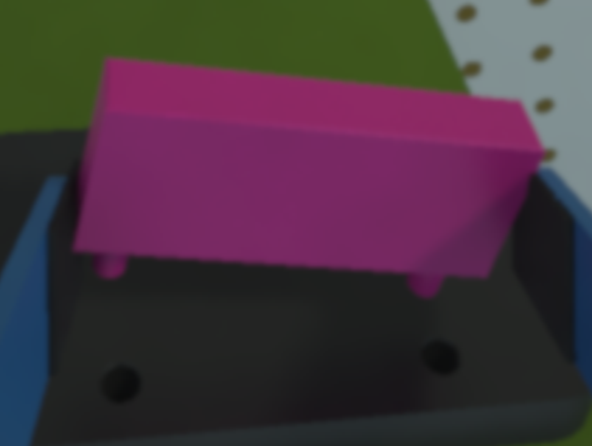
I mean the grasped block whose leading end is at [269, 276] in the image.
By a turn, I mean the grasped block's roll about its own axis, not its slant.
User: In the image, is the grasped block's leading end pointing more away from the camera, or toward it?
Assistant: Away
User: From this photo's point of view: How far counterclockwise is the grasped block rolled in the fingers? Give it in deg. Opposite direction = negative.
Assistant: 5
